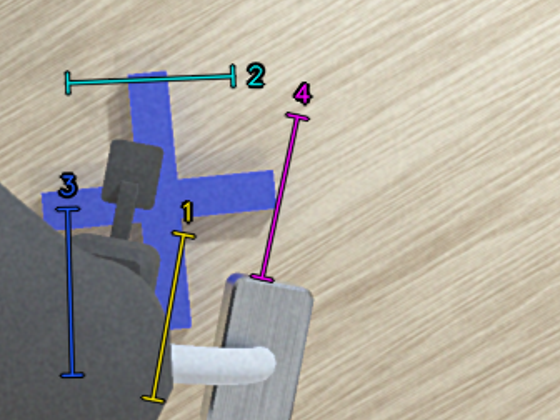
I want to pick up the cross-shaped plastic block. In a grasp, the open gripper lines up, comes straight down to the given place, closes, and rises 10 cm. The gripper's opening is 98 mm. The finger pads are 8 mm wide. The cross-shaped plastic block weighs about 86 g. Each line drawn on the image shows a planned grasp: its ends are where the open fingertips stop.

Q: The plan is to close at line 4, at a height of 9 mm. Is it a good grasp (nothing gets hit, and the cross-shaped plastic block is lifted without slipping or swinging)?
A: No.
